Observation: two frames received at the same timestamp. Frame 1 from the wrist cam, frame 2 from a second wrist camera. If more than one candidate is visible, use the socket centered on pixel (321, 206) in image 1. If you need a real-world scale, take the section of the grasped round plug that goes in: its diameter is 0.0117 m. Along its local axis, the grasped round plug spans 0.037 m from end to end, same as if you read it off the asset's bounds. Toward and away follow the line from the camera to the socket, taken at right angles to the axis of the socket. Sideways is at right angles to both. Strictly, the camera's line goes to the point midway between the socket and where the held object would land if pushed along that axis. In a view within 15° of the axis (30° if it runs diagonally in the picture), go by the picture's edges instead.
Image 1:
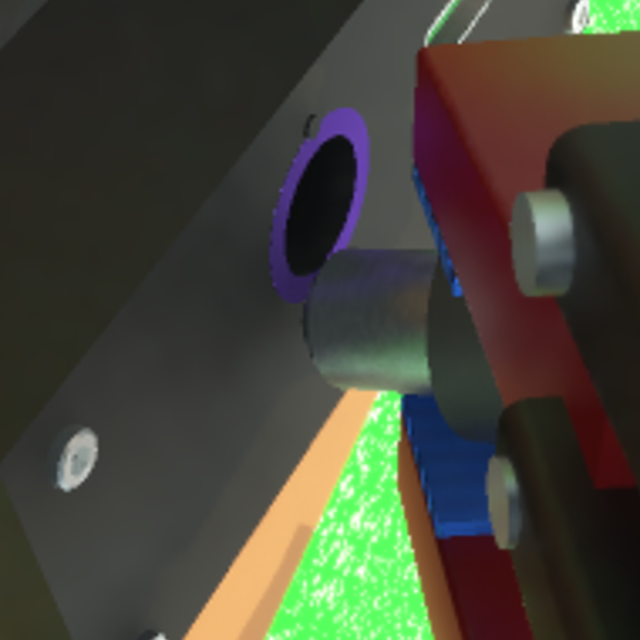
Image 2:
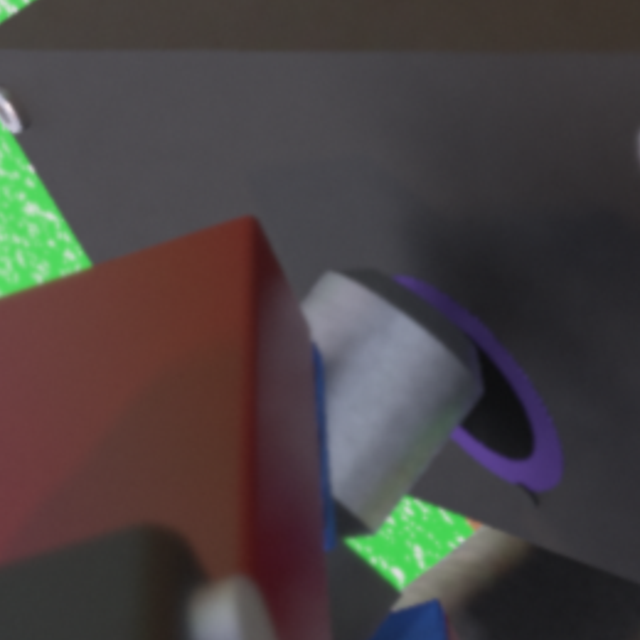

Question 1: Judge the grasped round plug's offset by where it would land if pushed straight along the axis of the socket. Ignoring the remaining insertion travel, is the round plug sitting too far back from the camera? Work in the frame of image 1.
Yes.
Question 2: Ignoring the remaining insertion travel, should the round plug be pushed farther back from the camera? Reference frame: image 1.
No.
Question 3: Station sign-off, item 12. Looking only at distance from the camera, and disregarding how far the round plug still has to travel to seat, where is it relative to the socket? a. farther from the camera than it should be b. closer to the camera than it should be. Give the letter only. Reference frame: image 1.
a
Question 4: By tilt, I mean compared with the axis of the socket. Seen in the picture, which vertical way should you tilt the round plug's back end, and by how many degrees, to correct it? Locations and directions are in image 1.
Down, 14°
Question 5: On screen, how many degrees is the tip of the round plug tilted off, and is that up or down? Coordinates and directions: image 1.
14°, down
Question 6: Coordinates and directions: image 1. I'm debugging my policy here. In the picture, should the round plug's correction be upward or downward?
Upward
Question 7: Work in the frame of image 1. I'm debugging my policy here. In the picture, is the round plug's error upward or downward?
Downward
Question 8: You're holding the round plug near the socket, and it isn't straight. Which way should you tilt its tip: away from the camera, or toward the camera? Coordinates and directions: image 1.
toward
